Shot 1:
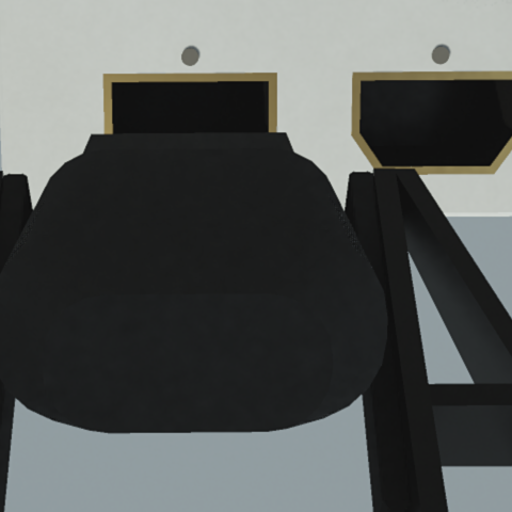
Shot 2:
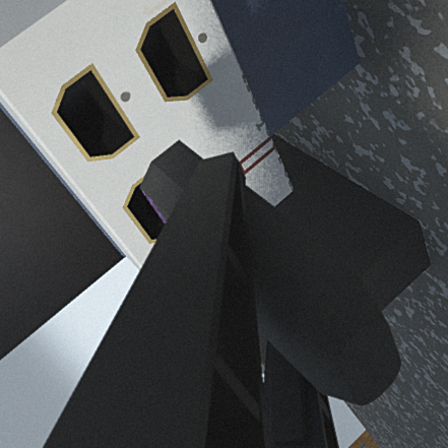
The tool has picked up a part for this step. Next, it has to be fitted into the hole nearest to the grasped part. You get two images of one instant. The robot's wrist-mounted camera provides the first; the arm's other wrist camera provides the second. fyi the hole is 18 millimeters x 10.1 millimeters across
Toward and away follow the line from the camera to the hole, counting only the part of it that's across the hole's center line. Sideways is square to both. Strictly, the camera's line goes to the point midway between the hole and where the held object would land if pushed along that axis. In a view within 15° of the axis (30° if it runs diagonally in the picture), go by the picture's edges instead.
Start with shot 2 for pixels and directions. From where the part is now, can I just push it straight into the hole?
Yes. It's lined up and straight, so push it straight in.
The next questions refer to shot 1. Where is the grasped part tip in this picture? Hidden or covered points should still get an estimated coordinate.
[189, 184]
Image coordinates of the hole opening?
[190, 125]
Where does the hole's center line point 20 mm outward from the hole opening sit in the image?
[189, 156]
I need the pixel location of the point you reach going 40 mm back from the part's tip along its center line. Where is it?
[187, 325]
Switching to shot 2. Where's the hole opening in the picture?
[94, 120]
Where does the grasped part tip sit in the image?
[177, 193]
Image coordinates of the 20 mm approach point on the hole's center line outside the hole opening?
[141, 160]
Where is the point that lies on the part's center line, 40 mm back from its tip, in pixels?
[334, 332]
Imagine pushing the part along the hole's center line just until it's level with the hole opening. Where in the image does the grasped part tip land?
[93, 120]
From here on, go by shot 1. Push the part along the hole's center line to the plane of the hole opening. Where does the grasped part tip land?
[190, 126]
